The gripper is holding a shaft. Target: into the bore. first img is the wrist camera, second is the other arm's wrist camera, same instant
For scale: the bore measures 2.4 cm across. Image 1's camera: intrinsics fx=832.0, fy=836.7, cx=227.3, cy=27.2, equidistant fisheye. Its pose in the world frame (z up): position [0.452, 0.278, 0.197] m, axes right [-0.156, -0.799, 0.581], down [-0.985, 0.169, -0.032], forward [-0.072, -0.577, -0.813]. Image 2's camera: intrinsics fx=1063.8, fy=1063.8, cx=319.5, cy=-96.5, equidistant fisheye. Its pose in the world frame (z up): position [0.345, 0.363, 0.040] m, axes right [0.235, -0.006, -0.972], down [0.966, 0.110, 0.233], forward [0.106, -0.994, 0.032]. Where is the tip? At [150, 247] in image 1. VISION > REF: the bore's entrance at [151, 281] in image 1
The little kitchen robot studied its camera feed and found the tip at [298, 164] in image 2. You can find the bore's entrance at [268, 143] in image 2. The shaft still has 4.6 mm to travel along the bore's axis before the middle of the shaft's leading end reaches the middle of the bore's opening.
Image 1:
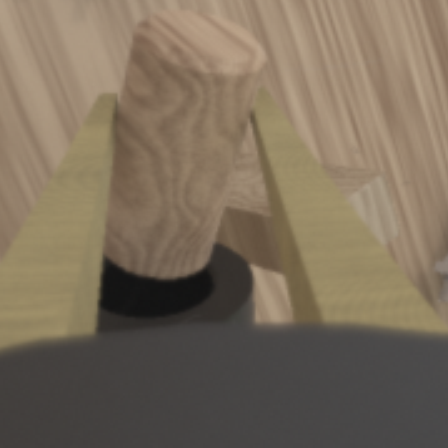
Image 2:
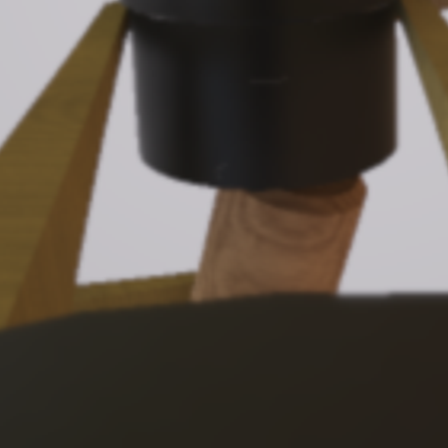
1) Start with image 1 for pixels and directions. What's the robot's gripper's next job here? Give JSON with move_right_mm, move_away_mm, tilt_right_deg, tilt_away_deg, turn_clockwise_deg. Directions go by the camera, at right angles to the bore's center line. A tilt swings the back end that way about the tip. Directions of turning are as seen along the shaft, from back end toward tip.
{"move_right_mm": -0.4, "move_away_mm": -5.4, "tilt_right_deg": -14, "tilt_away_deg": 9, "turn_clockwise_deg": 0}
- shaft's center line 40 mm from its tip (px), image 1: [195, 65]
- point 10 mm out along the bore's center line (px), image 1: [147, 236]
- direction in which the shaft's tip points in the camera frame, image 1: [-0.24, 0.91, 0.35]
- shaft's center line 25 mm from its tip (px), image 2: [265, 290]
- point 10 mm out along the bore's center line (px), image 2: [270, 203]
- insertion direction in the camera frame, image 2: [-0.03, -0.99, -0.11]
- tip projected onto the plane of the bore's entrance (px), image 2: [298, 136]
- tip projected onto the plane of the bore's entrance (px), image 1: [152, 267]
